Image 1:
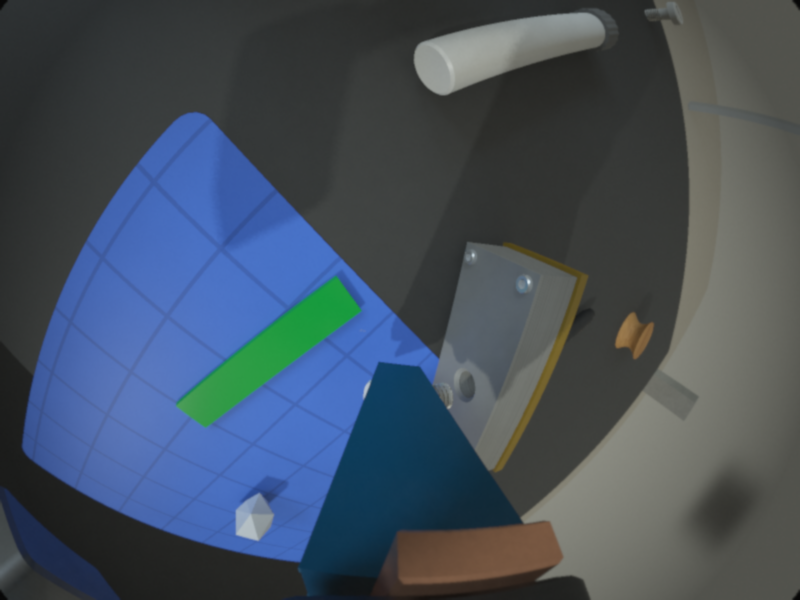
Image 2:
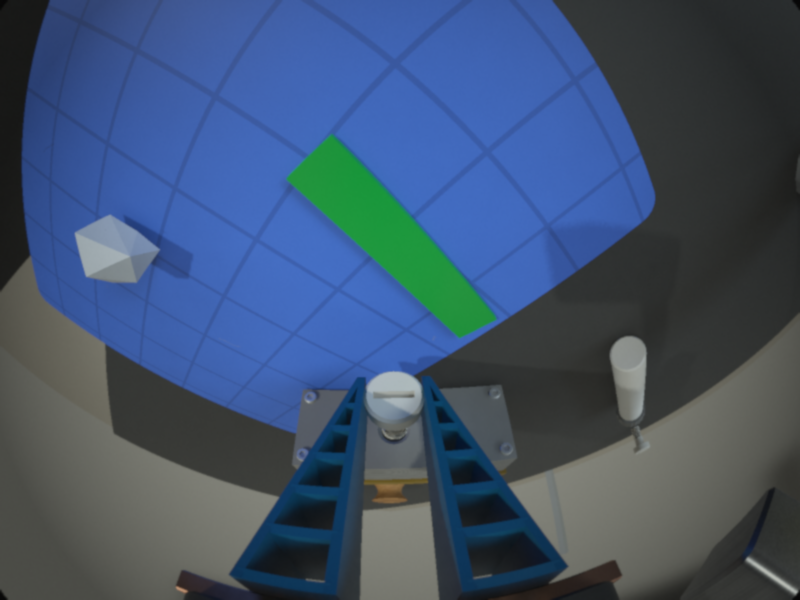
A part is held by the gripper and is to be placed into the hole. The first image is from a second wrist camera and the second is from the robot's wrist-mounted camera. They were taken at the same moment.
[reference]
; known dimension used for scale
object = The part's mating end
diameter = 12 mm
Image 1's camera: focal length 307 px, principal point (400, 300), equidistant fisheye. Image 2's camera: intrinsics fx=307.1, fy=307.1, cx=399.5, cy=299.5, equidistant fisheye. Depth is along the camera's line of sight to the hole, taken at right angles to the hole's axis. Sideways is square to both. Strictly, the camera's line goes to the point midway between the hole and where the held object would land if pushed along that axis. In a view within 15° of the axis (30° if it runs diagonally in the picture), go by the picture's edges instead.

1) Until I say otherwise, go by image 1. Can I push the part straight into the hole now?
Not yet. Move the part 3.0 mm up in the image and 3.6 mm away from the camera. Then guide it straight in.
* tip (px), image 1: (445, 395)
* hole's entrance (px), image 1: (464, 385)
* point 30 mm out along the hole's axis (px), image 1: (406, 396)
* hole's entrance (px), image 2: (394, 429)
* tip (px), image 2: (394, 428)
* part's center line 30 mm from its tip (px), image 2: (394, 399)
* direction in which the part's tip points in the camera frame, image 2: [-0.01, 0.72, 0.70]
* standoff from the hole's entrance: 13.3 mm
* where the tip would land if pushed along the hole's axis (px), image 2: (394, 437)
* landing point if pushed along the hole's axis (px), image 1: (469, 390)
